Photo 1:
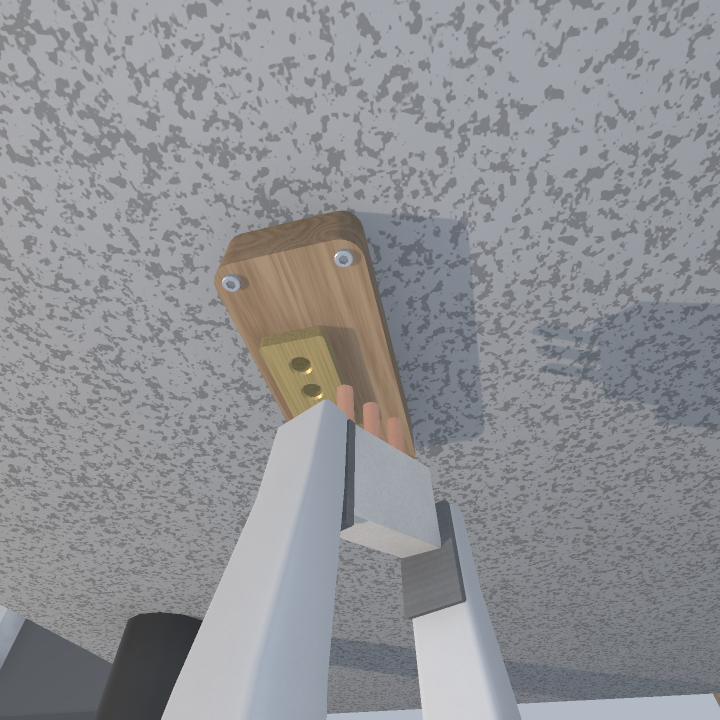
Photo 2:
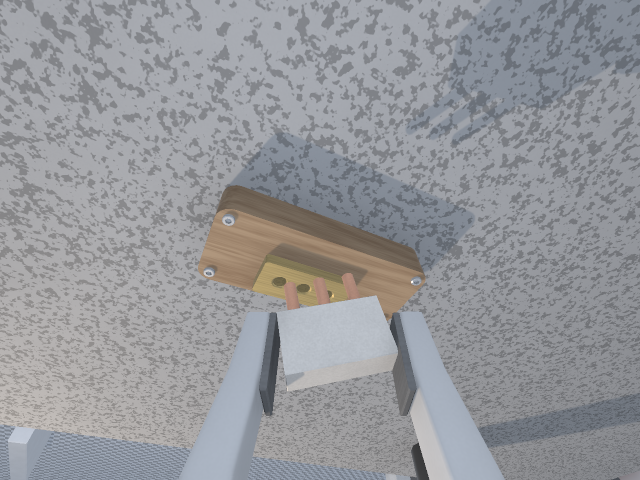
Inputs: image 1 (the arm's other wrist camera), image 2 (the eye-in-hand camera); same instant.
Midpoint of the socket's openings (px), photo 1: (312, 391)
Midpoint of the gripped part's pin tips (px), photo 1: (370, 406)
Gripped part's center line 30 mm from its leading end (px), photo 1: (378, 503)
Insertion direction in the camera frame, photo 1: [-0.01, -0.66, 0.75]
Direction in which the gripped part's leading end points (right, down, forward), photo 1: [-0.05, -0.78, 0.63]
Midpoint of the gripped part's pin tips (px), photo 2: (318, 281)
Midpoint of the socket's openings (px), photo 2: (303, 289)
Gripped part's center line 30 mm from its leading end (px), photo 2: (336, 347)
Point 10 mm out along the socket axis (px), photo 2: (303, 306)
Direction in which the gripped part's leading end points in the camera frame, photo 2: [-0.20, -0.68, 0.70]
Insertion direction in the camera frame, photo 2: [-0.05, -0.64, 0.77]
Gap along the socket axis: 12.8 mm
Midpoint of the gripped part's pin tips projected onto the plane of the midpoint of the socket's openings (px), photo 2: (317, 259)
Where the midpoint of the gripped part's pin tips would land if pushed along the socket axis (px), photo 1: (369, 376)
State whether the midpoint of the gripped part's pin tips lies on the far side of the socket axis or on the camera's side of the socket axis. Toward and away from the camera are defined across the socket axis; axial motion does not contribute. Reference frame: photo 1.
Camera's side
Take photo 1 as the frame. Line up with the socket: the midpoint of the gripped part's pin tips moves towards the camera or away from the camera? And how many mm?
Away, 7.7 mm
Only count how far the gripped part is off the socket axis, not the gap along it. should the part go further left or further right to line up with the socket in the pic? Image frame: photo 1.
further left
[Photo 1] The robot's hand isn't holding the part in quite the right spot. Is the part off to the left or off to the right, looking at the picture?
It's off to the right.
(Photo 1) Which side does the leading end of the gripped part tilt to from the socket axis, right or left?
Left
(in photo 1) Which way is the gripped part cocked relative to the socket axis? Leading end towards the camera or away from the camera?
Towards
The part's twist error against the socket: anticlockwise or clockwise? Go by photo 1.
The twist error is anticlockwise.
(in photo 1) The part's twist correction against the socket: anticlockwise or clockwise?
The twist correction is clockwise.
